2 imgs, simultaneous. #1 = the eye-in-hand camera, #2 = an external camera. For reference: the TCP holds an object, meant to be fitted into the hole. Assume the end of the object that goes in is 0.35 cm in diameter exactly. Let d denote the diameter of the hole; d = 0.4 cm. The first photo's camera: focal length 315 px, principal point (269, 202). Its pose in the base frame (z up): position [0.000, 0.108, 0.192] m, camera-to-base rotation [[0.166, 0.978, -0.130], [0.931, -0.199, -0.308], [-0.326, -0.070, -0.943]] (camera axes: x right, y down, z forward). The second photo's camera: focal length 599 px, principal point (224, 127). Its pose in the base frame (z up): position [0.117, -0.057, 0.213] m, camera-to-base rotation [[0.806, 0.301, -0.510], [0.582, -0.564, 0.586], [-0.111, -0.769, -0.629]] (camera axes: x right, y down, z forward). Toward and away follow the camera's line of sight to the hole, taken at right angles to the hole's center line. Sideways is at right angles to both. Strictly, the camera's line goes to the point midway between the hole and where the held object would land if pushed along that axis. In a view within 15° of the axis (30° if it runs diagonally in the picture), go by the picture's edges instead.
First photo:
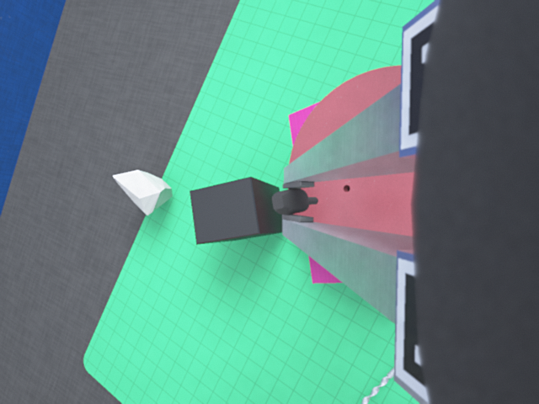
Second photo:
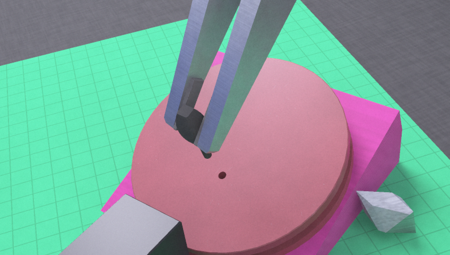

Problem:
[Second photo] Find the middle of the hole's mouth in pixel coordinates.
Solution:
(222, 175)
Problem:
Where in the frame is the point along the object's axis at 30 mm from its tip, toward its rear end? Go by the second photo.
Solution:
(186, 114)
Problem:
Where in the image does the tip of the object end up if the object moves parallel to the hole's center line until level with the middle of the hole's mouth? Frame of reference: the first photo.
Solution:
(342, 201)
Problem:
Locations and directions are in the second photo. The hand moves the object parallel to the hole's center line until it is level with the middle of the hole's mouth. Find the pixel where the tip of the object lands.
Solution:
(228, 186)
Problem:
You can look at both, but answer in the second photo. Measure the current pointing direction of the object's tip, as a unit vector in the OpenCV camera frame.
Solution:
[0.25, 0.57, 0.79]
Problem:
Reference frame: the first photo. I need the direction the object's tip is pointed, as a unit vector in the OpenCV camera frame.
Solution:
[0.57, -0.02, 0.82]
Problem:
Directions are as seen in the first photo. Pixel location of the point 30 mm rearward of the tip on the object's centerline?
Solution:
(280, 201)
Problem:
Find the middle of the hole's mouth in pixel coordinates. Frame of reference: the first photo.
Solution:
(346, 188)
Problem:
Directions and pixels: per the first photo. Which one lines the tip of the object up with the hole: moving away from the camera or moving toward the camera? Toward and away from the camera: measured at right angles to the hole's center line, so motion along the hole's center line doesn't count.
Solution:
Toward
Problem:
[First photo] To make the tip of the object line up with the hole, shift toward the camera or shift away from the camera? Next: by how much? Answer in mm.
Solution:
Toward, 2.0 mm
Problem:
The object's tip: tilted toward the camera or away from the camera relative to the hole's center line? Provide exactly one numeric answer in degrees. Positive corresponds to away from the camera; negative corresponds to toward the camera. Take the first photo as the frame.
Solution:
4
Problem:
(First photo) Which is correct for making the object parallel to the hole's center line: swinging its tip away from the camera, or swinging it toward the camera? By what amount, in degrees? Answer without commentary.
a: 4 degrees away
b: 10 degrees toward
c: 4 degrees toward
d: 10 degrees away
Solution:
c
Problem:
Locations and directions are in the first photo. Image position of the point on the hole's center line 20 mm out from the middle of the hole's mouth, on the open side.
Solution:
(329, 186)
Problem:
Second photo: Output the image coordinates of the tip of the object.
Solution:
(207, 155)
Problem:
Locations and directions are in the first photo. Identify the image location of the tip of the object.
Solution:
(315, 200)
